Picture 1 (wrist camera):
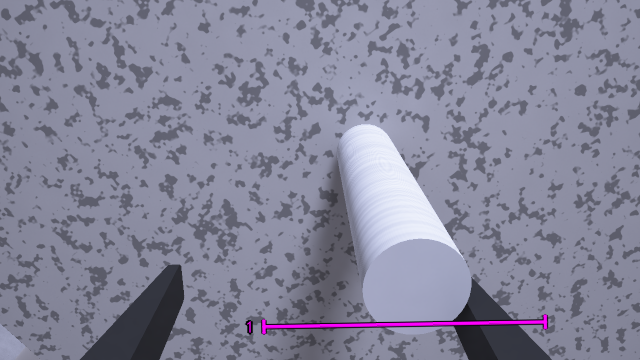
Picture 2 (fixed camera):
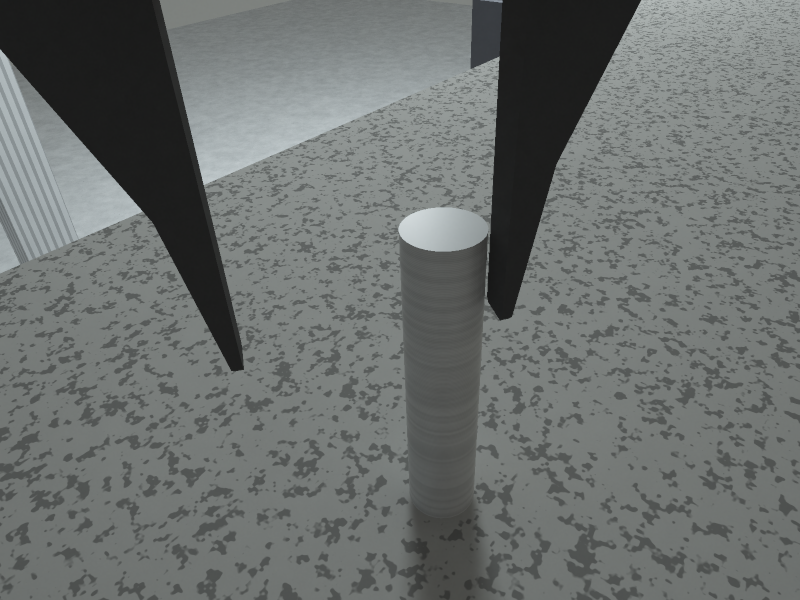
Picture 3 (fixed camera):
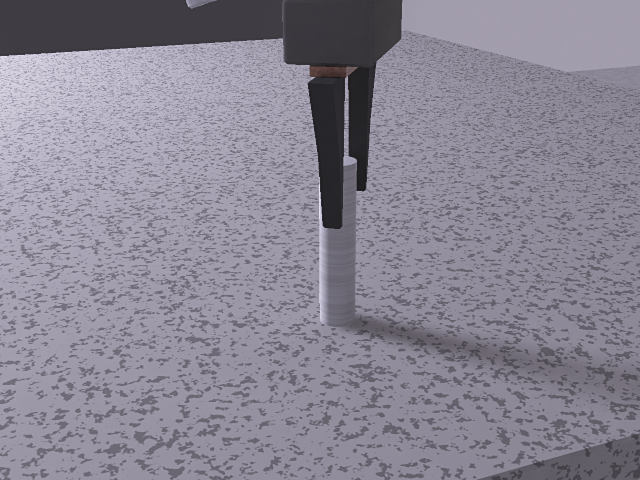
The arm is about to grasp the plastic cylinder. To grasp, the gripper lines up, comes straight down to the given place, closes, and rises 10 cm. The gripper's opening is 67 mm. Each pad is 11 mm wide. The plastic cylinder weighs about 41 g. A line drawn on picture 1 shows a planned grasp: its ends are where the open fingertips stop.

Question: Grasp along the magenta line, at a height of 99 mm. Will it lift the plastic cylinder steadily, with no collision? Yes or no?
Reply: No

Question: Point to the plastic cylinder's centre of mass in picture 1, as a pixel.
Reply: (382, 198)
